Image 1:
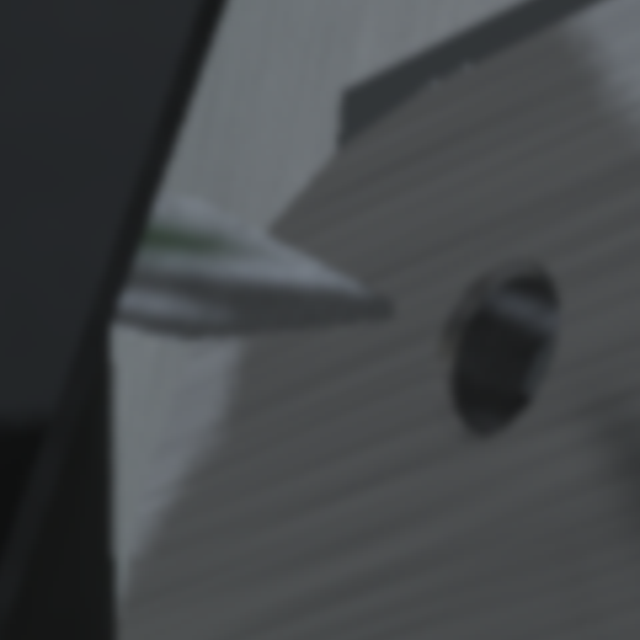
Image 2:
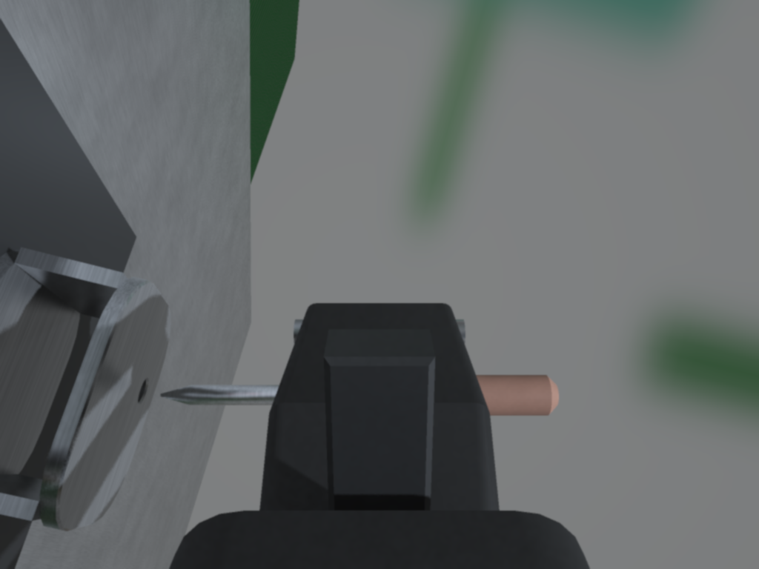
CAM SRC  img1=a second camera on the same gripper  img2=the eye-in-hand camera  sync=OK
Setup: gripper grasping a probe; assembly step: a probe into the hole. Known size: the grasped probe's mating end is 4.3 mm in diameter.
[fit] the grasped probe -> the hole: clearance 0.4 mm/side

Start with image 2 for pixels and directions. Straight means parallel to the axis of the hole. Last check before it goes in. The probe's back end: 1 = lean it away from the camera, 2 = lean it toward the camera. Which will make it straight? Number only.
1
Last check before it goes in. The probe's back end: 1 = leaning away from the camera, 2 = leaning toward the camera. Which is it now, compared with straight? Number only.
2
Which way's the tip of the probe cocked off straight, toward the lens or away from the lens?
Away
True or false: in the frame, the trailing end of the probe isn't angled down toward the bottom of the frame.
True
